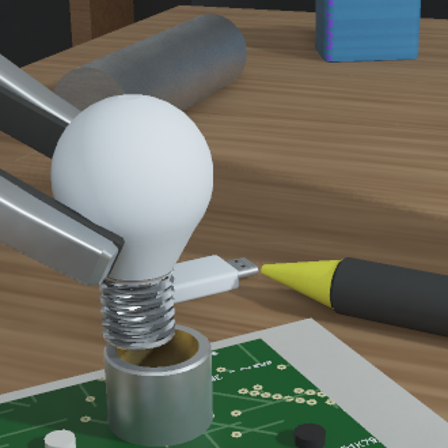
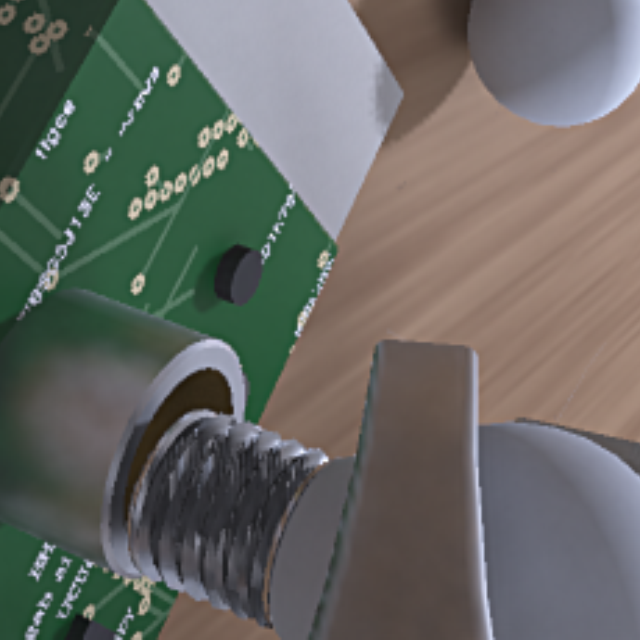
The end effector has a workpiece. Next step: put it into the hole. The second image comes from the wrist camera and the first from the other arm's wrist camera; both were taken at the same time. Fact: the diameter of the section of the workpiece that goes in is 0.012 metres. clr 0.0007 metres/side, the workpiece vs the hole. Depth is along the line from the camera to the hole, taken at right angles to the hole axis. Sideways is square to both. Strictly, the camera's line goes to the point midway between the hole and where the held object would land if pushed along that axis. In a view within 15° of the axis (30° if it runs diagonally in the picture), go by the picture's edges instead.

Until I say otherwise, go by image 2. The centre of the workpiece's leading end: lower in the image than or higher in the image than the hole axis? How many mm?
Lower, 2 mm

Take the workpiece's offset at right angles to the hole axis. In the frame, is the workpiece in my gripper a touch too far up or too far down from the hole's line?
down

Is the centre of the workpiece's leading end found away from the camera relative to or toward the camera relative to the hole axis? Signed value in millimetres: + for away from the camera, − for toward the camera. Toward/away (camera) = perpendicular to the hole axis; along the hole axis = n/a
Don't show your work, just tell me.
-2
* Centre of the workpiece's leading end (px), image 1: (138,335)
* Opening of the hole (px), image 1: (157,346)
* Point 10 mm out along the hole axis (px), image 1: (155,290)
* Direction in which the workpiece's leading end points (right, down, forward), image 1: [0.01, 0.94, 0.33]
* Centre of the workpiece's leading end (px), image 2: (174,489)
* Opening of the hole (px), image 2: (180,459)
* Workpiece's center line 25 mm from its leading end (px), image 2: (488,615)
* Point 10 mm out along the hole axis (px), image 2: (296,507)
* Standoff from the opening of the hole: 2 mm
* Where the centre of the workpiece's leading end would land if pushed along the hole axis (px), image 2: (154,481)
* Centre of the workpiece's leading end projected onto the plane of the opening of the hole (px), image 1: (139,344)
